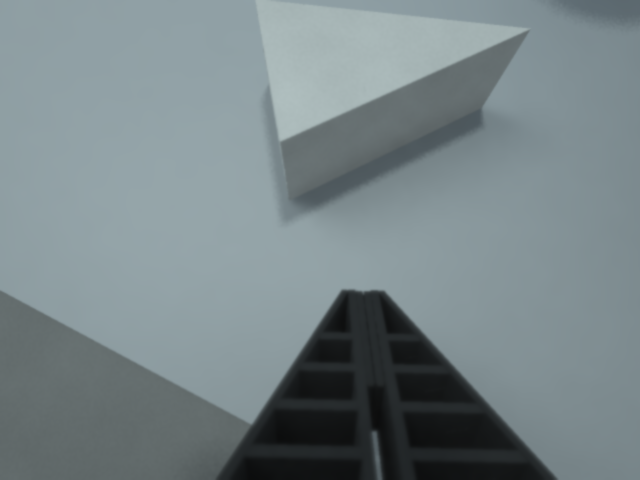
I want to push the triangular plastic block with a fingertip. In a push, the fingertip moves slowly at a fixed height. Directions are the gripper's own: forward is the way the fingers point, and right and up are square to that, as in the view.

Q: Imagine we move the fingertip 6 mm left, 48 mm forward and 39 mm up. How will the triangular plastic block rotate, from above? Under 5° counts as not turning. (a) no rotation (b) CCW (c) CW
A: c
